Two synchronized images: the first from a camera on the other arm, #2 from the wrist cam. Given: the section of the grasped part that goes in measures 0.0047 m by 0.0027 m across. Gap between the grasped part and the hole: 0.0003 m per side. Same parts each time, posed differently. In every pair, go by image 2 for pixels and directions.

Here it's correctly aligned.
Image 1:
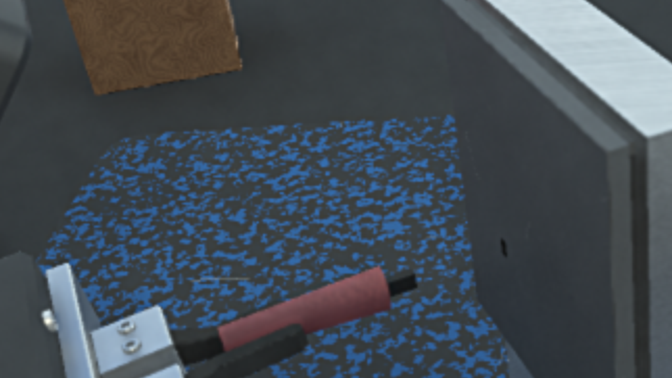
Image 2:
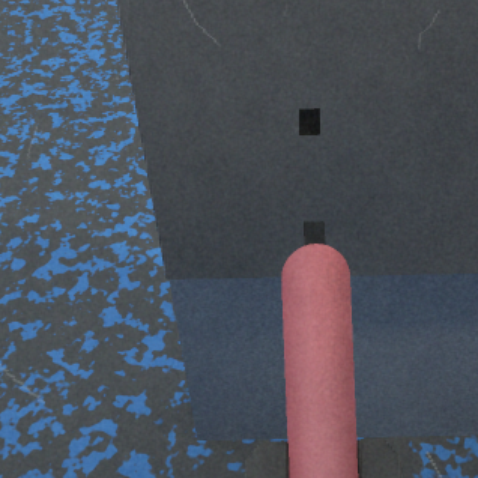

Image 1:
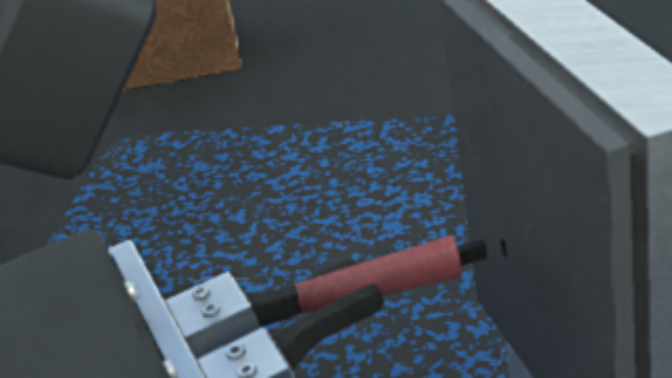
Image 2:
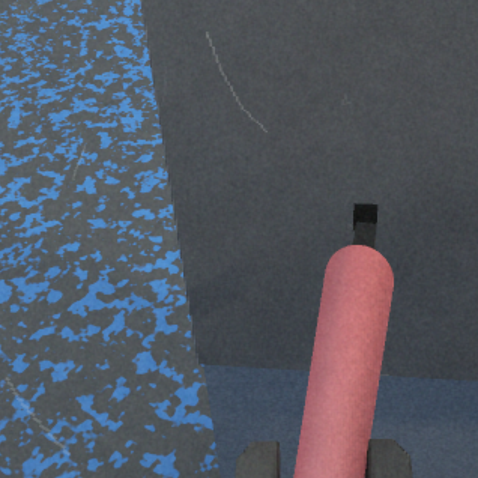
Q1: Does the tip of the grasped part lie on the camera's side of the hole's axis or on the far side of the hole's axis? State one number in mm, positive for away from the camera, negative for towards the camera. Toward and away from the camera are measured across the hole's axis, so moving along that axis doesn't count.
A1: -2
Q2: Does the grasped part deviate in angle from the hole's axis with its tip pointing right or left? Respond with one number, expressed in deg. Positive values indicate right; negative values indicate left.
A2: 6

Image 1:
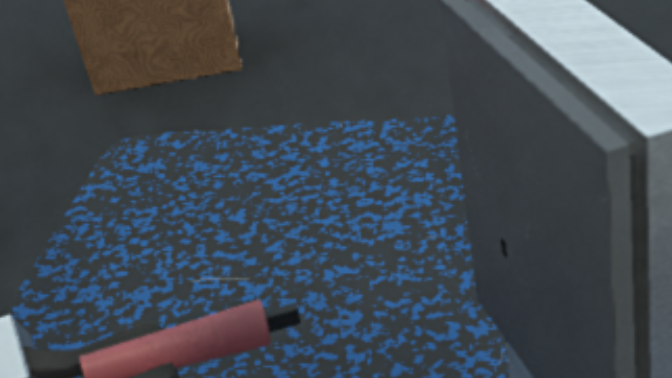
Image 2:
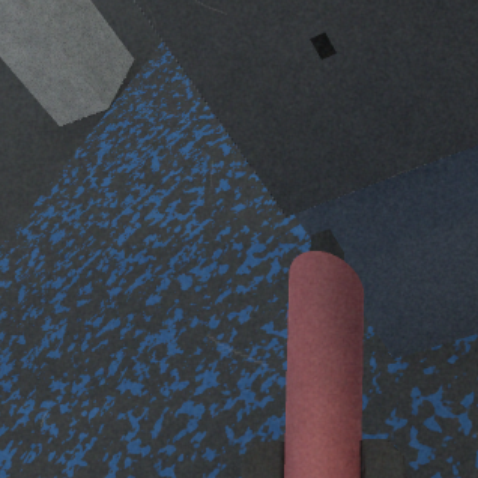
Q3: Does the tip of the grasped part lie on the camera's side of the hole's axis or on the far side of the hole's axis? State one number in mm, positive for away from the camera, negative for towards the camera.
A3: -1
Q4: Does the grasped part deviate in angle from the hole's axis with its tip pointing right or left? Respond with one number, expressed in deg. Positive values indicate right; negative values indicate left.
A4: 2
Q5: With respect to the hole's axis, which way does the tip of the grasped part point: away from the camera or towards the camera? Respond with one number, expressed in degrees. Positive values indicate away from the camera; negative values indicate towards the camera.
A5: 3

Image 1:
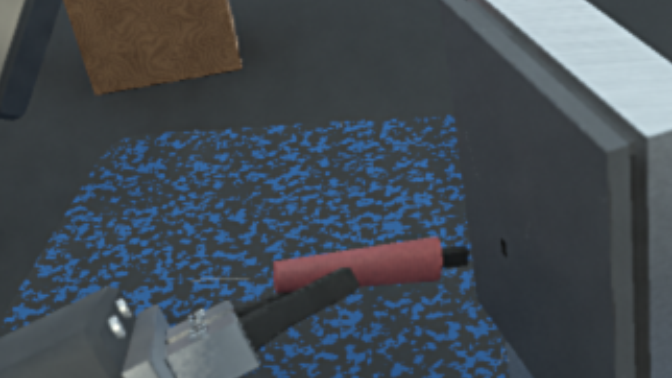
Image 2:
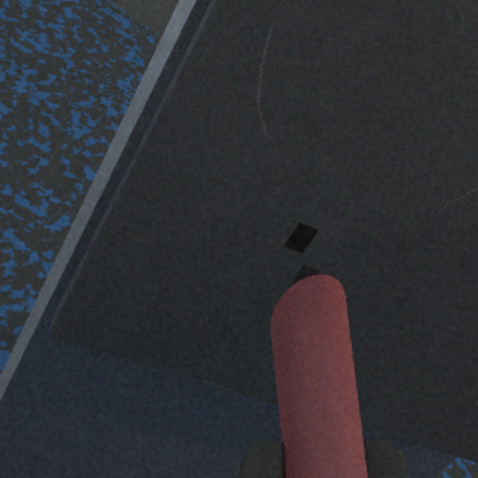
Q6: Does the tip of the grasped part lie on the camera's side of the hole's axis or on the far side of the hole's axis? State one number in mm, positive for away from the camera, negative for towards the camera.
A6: -1
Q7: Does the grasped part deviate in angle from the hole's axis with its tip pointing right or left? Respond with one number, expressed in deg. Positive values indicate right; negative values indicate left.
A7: -1
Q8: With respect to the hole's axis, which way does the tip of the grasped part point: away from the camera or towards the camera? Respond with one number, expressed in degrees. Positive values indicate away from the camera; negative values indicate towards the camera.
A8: 12
